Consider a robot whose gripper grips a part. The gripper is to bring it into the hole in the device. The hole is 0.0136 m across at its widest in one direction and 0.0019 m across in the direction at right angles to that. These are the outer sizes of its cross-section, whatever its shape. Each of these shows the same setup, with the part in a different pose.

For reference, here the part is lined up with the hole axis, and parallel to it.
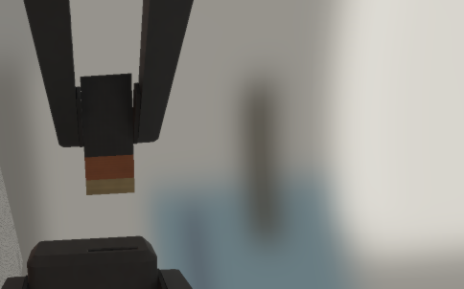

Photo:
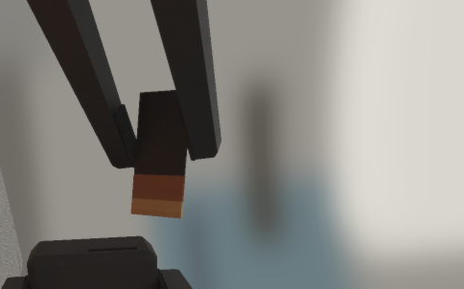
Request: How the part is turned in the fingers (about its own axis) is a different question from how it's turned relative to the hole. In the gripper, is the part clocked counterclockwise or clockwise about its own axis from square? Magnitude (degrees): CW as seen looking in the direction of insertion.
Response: 1° counterclockwise
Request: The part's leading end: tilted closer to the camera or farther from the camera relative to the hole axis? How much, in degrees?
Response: 11° closer
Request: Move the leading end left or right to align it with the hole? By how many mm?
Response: 11 mm left
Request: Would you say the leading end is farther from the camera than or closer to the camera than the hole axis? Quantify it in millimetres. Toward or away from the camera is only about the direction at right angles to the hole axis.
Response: 9 mm closer
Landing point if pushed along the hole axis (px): (156, 260)
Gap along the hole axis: 11 mm

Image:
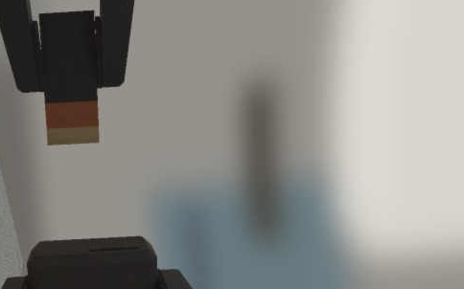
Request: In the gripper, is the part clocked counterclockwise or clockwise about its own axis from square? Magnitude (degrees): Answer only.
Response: 0°
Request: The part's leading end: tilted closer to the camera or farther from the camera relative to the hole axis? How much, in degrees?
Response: 0°
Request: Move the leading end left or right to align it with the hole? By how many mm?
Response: 9 mm right
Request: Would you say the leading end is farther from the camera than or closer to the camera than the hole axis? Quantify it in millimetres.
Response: 5 mm closer
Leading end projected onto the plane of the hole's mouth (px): (80, 256)
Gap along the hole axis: 30 mm

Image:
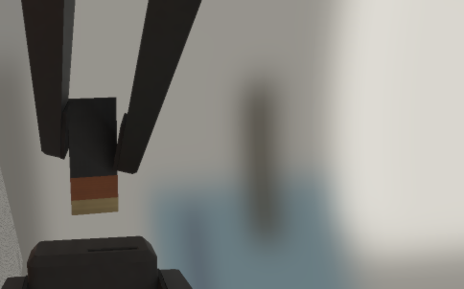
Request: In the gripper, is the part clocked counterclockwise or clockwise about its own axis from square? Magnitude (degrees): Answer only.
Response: 21° counterclockwise
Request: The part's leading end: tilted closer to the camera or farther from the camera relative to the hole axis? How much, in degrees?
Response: 1° closer
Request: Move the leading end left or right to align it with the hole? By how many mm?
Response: 4 mm right
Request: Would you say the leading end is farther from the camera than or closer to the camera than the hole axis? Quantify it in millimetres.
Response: 0 mm
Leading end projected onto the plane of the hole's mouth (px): (96, 249)
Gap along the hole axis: 10 mm
